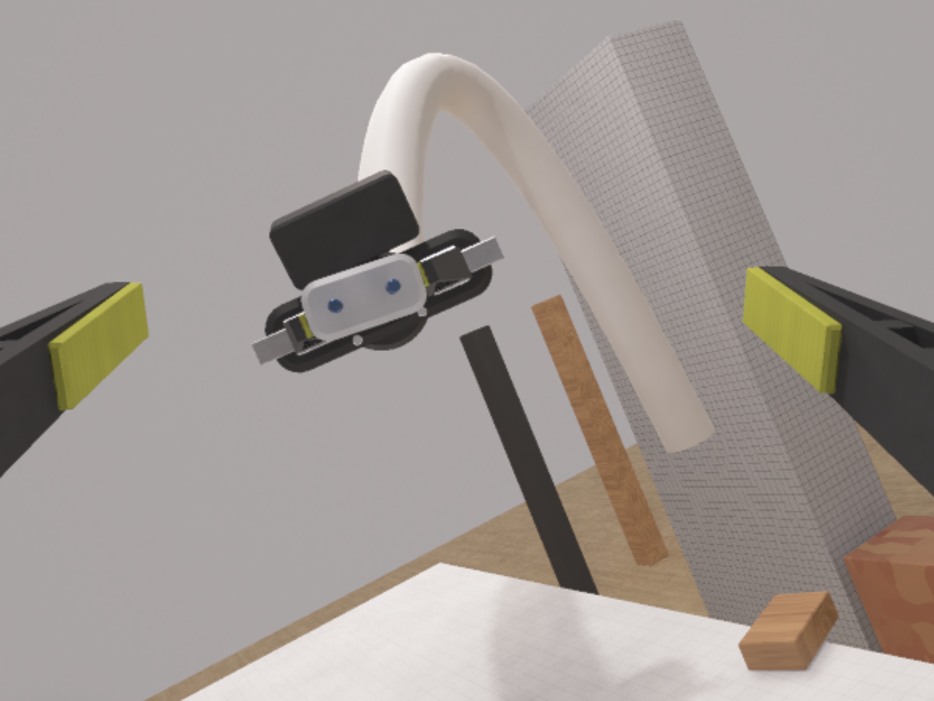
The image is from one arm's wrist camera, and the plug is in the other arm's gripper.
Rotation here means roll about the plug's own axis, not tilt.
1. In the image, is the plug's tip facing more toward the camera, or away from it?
toward
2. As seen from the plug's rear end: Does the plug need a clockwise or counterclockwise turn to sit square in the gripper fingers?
clockwise
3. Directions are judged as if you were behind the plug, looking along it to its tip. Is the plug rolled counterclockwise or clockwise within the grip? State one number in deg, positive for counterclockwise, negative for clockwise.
5
